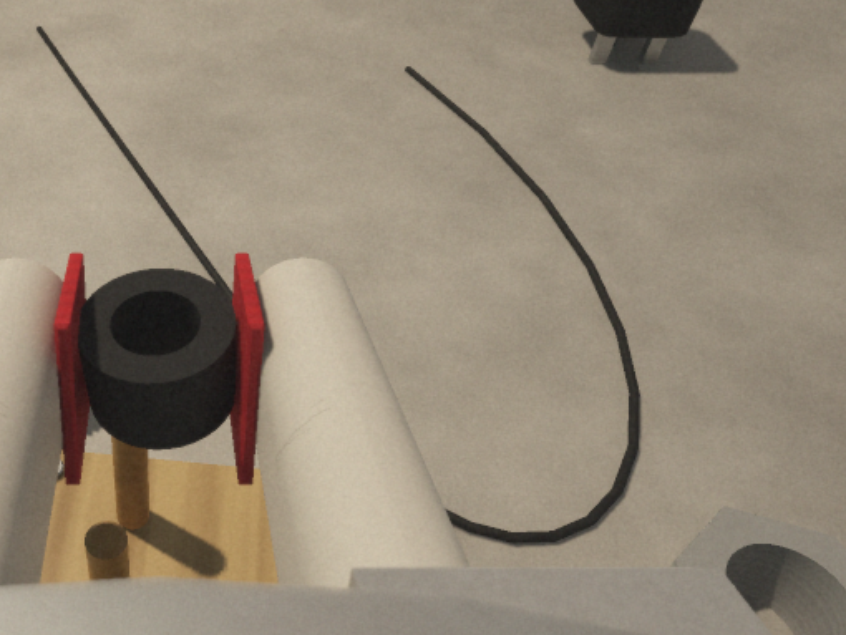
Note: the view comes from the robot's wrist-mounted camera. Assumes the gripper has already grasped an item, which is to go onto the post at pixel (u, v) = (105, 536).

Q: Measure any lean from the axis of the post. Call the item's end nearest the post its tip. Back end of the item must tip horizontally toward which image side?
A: Right
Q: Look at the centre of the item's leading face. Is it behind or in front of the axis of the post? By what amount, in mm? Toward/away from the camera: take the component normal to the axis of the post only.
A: 3.8 mm behind
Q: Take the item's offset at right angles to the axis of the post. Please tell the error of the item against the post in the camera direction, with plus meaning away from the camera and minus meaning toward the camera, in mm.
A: +3.8 mm
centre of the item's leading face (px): (162, 391)
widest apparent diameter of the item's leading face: 147 px
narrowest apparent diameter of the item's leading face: 112 px
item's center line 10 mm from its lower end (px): (156, 335)
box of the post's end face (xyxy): [90, 523, 120, 550]
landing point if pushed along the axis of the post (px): (162, 510)
